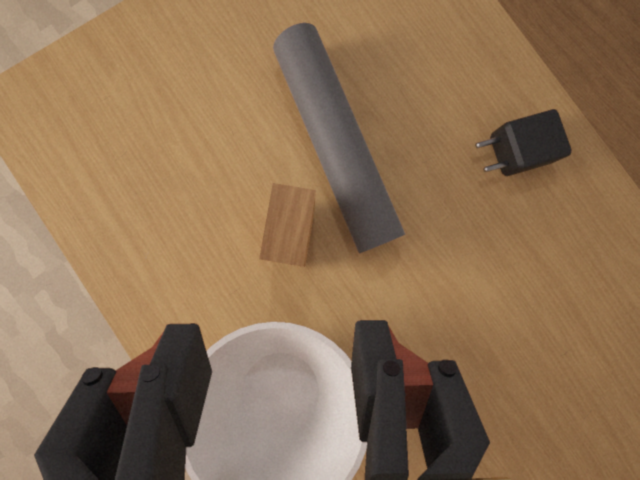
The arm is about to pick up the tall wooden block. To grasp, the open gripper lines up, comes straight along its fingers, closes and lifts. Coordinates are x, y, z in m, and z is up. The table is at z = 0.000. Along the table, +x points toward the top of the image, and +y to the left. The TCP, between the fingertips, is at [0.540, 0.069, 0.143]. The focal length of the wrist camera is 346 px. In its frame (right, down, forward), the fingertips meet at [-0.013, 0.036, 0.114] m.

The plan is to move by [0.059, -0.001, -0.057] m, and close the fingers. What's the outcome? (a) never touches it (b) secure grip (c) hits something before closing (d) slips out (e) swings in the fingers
a

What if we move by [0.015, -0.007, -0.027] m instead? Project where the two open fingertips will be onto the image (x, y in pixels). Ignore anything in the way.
[243, 296] and [360, 294]

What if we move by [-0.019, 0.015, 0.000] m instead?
[158, 410] and [307, 407]

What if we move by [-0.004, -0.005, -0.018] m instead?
[234, 347] and [360, 345]

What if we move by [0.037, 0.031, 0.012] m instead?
[93, 232] and [254, 230]
